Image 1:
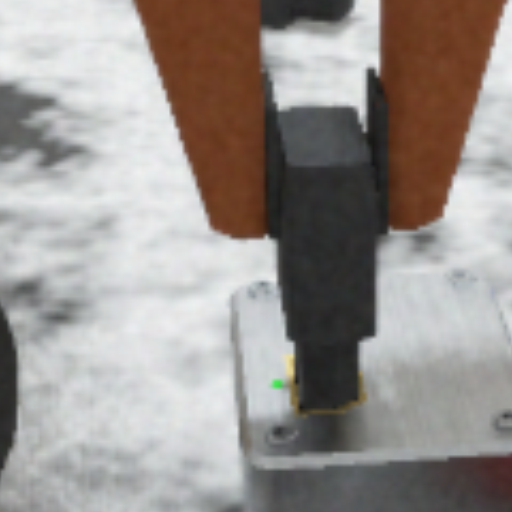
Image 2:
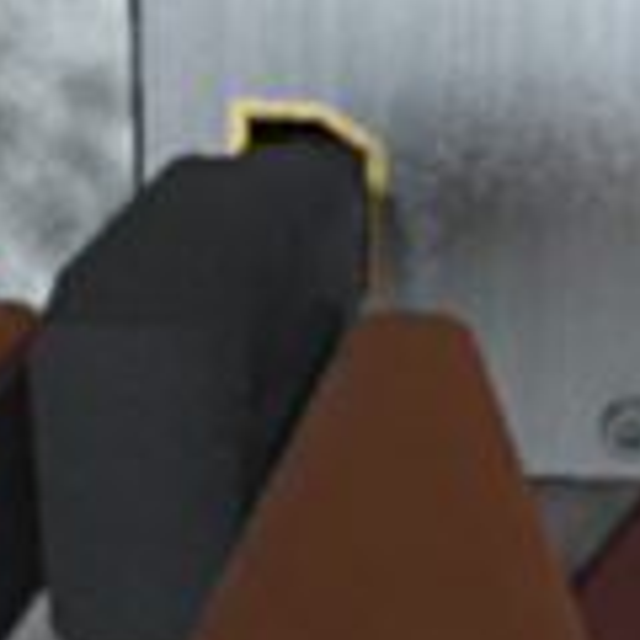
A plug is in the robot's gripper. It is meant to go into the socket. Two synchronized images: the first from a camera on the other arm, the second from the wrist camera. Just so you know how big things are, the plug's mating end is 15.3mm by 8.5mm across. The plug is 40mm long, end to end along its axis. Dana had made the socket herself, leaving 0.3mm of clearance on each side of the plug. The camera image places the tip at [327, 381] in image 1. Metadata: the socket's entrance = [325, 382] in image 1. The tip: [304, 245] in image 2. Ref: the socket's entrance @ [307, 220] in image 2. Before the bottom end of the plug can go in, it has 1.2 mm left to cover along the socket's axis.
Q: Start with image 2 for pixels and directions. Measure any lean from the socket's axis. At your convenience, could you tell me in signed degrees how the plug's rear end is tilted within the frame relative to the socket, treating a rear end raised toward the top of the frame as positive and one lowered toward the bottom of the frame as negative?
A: -3°
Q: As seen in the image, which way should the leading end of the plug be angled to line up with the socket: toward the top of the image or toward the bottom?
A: bottom
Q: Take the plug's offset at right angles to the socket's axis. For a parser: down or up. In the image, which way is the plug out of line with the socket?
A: down
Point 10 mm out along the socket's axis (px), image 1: [324, 323]
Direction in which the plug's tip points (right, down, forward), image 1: [0.00, 0.83, 0.56]
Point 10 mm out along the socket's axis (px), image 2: [276, 258]
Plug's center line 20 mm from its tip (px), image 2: [239, 349]
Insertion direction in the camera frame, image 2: [-0.01, -0.23, 0.97]
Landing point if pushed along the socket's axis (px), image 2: [308, 240]
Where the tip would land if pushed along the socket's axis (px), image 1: [327, 387]
